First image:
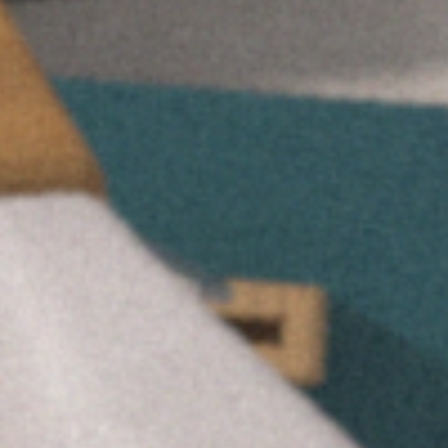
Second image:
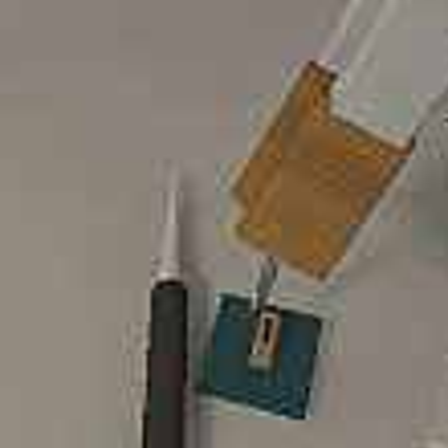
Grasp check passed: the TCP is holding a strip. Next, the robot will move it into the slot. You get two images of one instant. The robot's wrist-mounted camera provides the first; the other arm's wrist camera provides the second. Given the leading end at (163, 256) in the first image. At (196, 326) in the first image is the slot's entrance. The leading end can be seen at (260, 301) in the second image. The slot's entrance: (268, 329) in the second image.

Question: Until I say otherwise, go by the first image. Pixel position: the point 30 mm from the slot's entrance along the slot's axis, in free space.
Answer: (133, 342)
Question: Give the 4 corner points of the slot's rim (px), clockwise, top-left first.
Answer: (111, 305), (284, 321), (284, 348), (110, 332)
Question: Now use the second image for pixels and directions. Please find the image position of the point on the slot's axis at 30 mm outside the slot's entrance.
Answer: (298, 227)
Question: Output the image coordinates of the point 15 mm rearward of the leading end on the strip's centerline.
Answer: (270, 269)
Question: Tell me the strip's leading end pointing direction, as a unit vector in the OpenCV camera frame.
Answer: [0.02, 0.47, 0.88]
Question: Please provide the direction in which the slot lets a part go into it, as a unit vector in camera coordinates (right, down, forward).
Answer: [-0.09, 0.74, 0.66]
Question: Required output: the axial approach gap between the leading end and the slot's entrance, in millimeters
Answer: 8 mm
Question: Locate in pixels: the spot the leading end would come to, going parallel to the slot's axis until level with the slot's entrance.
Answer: (253, 328)
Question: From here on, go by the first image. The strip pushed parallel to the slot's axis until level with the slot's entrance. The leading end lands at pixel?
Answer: (179, 256)
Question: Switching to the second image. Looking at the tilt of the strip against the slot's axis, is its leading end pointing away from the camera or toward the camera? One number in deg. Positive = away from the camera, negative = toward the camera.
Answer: 21
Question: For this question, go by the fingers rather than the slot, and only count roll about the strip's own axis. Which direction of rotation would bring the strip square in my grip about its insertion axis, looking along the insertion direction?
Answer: Counterclockwise
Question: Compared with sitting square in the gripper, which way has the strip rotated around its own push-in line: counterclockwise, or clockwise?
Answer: It has rotated clockwise, by 33 degrees.
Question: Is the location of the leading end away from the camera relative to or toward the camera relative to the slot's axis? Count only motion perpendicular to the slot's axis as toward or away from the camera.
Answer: Toward
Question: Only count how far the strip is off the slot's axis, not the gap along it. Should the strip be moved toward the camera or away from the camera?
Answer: away from the camera
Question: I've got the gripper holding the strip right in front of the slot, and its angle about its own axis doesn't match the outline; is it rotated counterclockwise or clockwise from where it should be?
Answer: It's rotated 22° clockwise from where it should be.
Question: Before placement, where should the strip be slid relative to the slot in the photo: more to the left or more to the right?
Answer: It should be slid more to the right.
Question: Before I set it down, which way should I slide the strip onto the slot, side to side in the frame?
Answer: Right
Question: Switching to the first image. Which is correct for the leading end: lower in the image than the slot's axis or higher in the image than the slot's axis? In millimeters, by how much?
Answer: Higher, 3 mm
